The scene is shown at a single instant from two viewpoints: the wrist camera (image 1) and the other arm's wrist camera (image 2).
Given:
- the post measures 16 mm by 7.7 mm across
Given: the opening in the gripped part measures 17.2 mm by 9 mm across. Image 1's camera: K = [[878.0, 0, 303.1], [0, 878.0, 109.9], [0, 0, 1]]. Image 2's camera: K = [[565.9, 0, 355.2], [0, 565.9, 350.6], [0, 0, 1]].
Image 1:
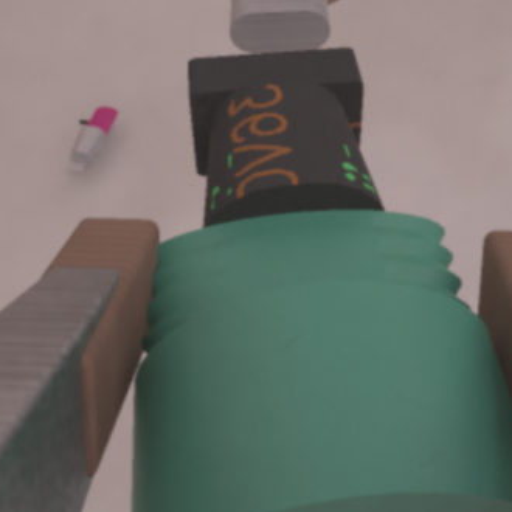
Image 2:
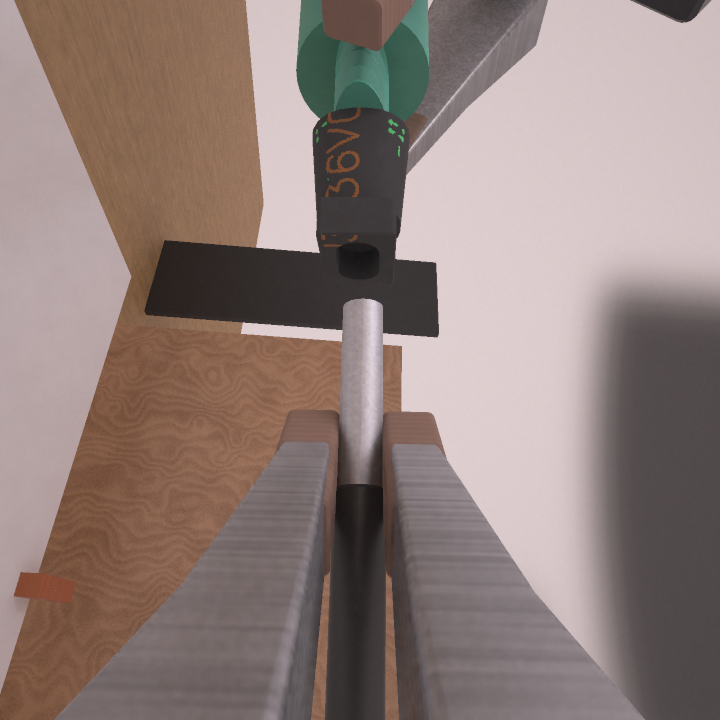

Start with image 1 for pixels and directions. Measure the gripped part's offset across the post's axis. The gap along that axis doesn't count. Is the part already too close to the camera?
No
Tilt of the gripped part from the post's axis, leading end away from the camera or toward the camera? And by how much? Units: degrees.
0.3° away
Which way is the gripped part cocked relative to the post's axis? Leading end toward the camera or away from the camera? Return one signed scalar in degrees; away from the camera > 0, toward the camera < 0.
+0.3
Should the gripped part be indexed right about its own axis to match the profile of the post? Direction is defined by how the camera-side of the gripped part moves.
No
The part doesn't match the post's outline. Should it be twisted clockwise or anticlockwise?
anticlockwise
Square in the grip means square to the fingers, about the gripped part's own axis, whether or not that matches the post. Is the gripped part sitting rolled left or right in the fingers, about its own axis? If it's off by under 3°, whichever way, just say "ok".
ok
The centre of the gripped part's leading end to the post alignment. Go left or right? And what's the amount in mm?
1.4 mm right
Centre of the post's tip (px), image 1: [280, 32]
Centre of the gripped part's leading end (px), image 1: [272, 93]
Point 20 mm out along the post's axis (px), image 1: [282, 115]
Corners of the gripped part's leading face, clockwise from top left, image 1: [186, 57], [354, 45], [350, 127], [195, 139]
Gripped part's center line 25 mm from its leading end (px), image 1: [291, 218]
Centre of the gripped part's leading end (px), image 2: [358, 262]
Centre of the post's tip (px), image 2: [362, 317]
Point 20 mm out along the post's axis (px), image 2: [364, 233]
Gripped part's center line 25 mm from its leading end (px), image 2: [360, 161]
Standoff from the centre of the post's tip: 13.6 mm
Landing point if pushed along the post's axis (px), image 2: [356, 320]
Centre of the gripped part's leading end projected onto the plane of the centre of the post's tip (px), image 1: [271, 39]
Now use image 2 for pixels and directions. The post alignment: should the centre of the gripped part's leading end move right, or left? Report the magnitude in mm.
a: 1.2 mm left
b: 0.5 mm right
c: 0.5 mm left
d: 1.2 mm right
d
